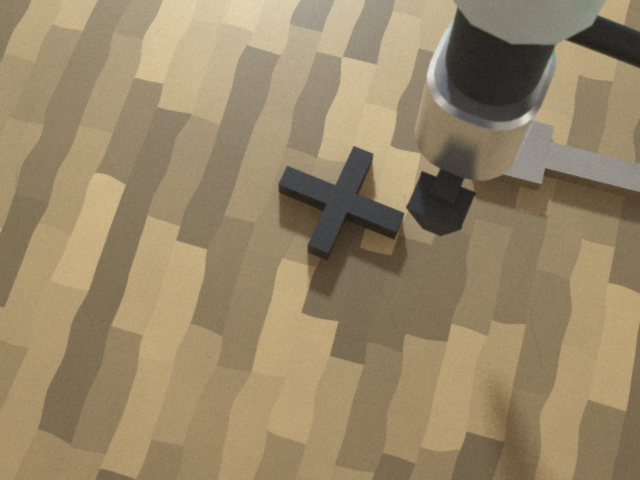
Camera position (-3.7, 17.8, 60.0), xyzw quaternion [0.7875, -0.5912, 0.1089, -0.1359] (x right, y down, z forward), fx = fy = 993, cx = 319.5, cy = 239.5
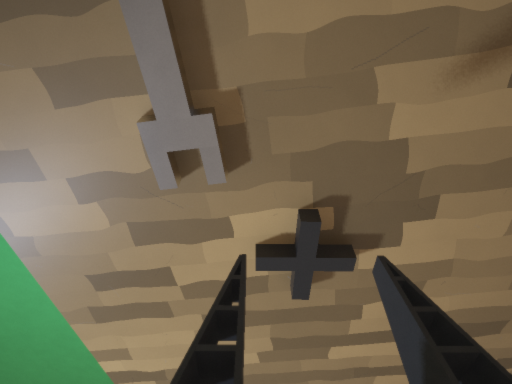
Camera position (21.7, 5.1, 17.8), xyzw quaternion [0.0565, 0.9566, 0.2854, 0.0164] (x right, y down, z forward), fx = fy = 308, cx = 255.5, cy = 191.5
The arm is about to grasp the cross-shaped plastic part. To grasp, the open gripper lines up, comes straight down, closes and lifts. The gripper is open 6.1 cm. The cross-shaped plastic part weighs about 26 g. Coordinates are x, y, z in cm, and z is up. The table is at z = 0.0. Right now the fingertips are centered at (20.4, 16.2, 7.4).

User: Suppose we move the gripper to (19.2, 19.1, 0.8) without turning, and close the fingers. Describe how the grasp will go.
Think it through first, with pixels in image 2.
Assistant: Open fingertips: (271, 221) and (357, 222)
Their height above the table: 0.8 cm
Way in: clear.
The fingers overlap it by 0.7 cm from their tips.
Width at the pads: 1.4 cm
Once gripped, the pads press on it head-on.
Weight: about 26 g
Center of mass: (304, 257), 3.7 cm horizontally from the middle of where it's gripped
The pads can hold that.
Answer: It's held firmly, and lifts cleanly.
